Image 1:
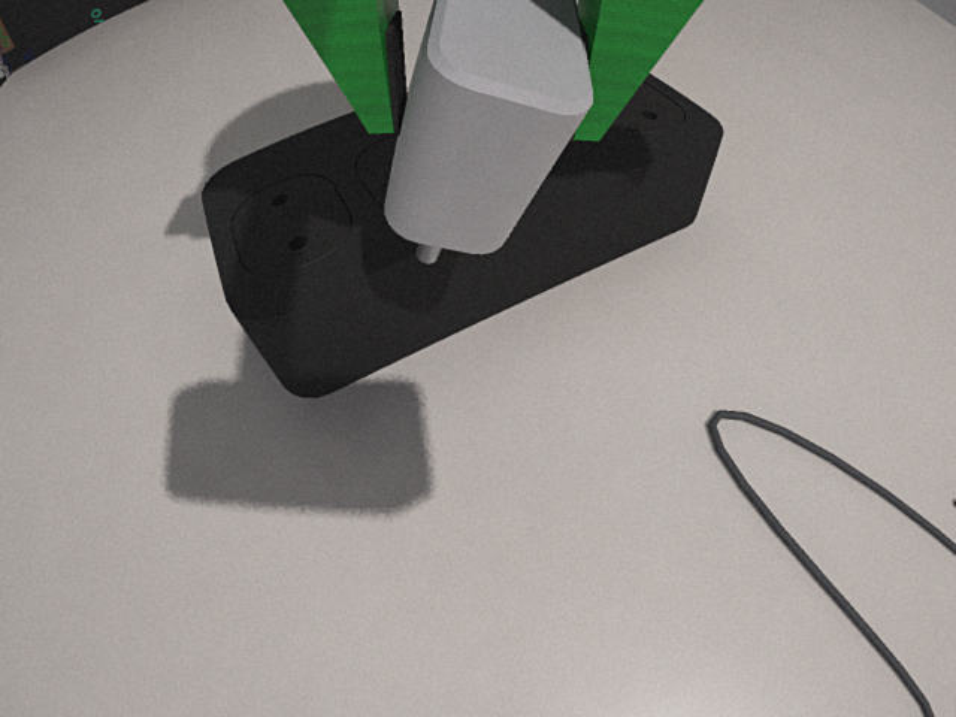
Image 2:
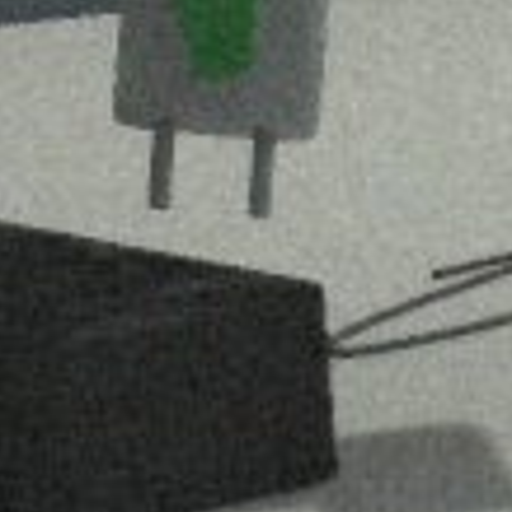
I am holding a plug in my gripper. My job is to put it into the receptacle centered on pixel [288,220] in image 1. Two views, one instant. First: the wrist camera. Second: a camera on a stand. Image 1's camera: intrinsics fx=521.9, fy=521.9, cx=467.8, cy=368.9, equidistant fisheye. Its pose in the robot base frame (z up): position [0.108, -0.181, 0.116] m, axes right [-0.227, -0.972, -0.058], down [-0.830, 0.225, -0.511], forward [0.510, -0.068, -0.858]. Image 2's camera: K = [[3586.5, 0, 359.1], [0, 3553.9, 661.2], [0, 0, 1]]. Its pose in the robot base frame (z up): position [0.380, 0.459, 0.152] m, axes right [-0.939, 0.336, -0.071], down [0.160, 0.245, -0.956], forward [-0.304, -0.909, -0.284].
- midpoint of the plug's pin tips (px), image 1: (431, 216)
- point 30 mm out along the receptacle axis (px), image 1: (247, 119)
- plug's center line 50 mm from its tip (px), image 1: (516, 8)
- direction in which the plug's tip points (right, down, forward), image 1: [-0.28, 0.33, 0.90]
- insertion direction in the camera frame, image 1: [0.06, 0.51, 0.86]
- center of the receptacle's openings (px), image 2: (155, 301)
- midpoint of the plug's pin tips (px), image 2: (208, 213)
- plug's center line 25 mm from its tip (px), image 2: (218, 83)
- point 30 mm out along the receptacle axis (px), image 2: (141, 135)
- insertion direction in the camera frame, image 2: [0.07, 0.96, 0.28]
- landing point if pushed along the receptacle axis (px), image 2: (212, 260)
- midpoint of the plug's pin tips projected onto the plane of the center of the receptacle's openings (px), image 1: (435, 247)
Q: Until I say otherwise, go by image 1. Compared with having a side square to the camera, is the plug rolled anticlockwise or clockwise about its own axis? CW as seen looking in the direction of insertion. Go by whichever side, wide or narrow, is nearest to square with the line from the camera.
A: anticlockwise
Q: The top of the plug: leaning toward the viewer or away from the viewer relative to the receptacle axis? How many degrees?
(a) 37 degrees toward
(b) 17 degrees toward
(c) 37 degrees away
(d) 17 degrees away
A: b
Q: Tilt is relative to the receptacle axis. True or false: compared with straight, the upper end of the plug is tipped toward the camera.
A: True
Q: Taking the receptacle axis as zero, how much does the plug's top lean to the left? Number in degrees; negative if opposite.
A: -15
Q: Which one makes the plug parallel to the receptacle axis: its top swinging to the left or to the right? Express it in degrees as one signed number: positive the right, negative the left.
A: -15
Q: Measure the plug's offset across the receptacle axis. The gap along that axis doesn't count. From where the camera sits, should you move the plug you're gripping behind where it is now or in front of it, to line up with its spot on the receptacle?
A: Behind
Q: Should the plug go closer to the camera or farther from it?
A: Farther
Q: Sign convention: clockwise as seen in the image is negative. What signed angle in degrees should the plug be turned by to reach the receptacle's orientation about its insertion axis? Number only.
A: 30
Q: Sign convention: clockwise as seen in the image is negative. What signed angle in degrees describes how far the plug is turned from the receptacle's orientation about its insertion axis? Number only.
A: -30
